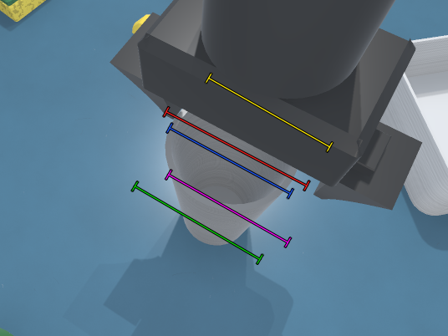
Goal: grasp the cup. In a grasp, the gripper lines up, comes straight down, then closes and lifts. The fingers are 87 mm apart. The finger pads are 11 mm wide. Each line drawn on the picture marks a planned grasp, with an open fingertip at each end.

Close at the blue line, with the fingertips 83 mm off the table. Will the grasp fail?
No
